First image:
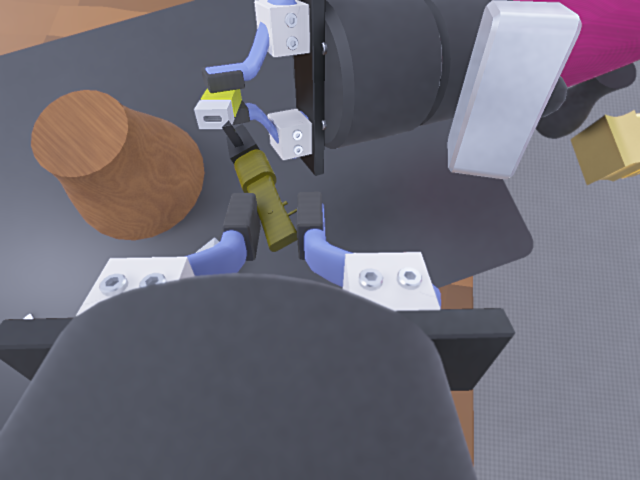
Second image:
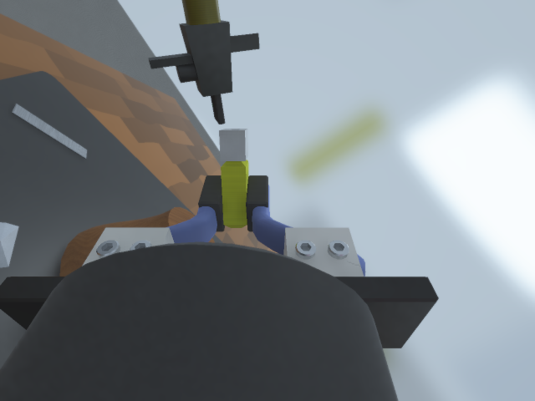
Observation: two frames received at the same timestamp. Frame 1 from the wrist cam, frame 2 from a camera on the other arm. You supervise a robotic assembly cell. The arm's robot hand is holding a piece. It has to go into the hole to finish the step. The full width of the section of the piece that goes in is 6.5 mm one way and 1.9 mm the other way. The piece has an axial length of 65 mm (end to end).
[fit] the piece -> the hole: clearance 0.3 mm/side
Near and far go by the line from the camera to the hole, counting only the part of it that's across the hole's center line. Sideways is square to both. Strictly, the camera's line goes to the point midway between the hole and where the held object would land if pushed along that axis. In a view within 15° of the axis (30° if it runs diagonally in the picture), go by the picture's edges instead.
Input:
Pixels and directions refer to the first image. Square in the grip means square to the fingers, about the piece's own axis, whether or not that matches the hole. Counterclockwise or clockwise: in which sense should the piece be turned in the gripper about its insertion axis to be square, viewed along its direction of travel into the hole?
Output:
Clockwise
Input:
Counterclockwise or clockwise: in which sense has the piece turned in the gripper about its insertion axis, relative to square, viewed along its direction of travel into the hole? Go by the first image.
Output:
Counterclockwise
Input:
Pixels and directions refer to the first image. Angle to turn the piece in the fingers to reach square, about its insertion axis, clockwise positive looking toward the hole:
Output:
+20°
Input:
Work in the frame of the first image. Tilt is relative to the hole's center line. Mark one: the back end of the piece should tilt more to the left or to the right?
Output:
left
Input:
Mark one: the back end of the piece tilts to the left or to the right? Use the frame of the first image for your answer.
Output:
right
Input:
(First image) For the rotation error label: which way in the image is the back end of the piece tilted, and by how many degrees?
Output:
Right, 19°
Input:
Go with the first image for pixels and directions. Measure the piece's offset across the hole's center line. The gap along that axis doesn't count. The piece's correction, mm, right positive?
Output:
-9.5 mm
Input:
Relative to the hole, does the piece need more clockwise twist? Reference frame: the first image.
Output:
Yes.
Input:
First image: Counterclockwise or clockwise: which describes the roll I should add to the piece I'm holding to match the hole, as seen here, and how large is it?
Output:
Clockwise, 21°.
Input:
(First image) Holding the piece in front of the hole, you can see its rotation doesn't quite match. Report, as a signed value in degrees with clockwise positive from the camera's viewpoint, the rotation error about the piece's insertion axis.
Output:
-21 degrees
